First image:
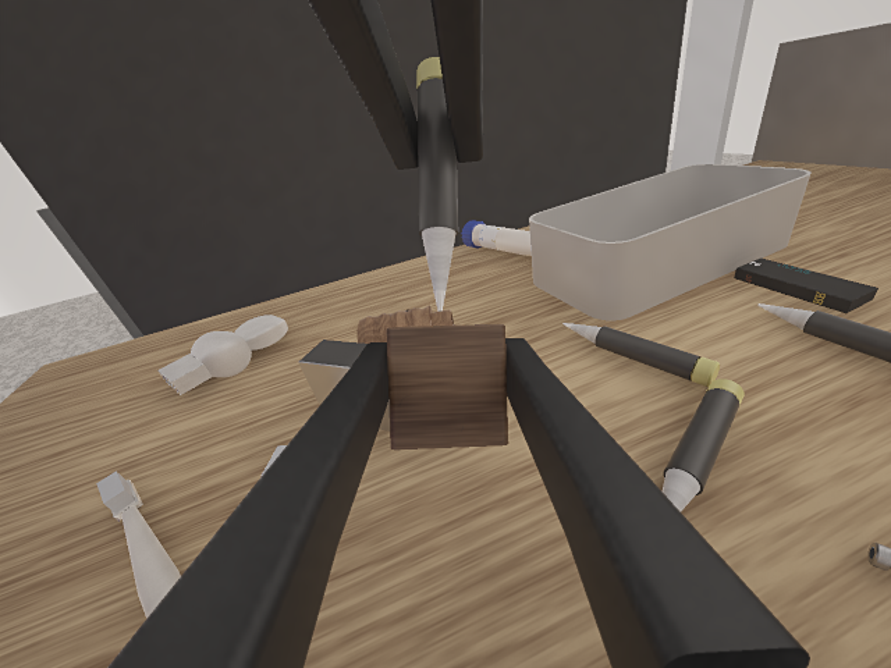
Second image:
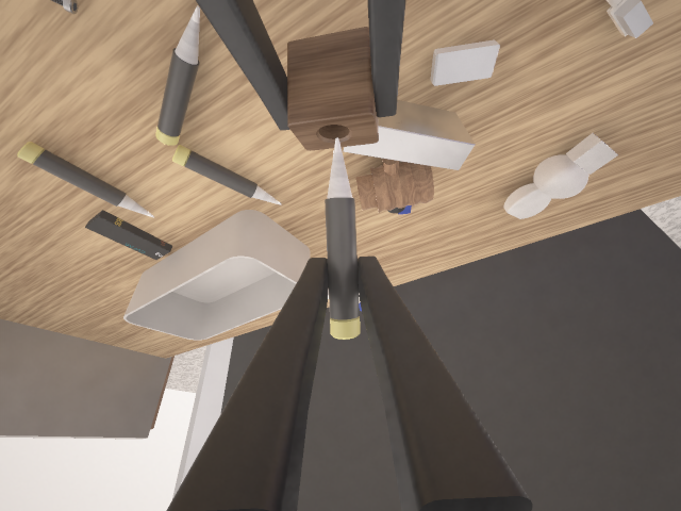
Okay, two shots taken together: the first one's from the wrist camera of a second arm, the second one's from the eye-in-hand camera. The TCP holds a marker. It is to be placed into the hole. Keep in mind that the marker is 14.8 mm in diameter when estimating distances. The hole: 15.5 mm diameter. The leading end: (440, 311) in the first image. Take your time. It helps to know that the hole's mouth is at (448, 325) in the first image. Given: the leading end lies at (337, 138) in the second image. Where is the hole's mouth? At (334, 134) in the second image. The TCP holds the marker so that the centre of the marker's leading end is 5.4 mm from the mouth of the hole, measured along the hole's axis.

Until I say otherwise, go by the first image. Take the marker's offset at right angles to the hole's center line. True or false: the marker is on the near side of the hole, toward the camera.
True
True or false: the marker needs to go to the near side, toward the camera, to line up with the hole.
False
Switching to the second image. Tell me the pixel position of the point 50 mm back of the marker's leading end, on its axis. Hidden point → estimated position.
(341, 242)
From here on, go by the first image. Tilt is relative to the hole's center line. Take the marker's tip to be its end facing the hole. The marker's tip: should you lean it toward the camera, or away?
away
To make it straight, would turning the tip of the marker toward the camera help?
No
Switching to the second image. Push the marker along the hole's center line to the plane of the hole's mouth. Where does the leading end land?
(337, 127)
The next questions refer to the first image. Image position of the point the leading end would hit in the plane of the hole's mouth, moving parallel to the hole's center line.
(440, 325)
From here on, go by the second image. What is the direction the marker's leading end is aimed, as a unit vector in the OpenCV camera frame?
[-0.04, -1.00, -0.04]
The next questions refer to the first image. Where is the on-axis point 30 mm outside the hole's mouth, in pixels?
(445, 246)
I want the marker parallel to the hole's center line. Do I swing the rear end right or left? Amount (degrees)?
Left, 0.7 degrees
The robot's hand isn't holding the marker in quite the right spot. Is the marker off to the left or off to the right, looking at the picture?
It's off to the left.
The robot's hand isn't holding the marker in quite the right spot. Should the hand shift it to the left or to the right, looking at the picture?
It should shift it to the right.
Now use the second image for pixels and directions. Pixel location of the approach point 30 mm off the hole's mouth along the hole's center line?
(335, 192)
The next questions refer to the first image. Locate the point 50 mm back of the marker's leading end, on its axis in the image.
(437, 181)
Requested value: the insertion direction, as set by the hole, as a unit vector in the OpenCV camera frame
[0.03, 1.00, 0.02]
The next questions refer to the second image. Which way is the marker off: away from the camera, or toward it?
toward
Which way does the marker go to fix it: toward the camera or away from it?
Away from the camera, 6.1 mm.
